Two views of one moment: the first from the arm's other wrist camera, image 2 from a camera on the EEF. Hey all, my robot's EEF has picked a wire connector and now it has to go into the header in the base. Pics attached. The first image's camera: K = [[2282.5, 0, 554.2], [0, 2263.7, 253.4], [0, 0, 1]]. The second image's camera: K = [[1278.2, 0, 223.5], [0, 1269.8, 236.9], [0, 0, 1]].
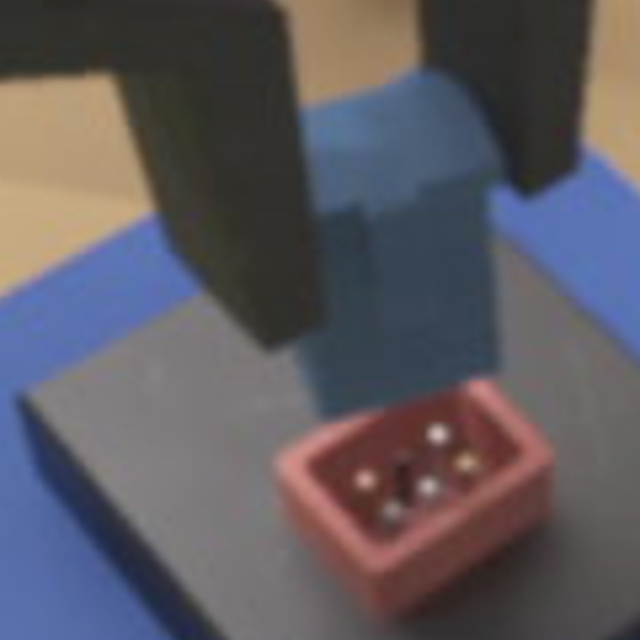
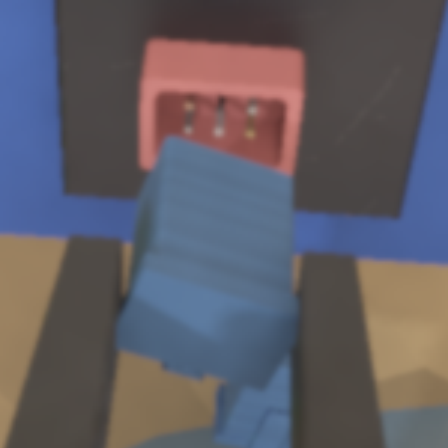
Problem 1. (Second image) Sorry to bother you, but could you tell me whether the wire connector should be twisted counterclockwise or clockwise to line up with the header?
Counterclockwise
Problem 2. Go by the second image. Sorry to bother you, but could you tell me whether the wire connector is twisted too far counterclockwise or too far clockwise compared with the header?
Clockwise
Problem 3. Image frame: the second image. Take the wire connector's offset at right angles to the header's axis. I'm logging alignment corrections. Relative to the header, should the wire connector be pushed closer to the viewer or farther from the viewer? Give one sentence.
It should be pushed farther from the viewer.
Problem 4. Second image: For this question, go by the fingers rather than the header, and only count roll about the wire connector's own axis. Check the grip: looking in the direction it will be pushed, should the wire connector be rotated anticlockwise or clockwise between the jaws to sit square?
It should be rotated anticlockwise between the jaws.
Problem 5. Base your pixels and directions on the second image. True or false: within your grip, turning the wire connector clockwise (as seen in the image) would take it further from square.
True
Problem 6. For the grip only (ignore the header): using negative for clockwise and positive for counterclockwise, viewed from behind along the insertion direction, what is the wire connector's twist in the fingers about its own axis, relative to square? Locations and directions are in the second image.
-18°
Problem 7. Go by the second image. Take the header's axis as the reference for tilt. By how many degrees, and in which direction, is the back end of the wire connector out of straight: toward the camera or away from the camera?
5°, toward the camera
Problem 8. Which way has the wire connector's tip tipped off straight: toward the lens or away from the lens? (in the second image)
Away from the lens, by 5°.
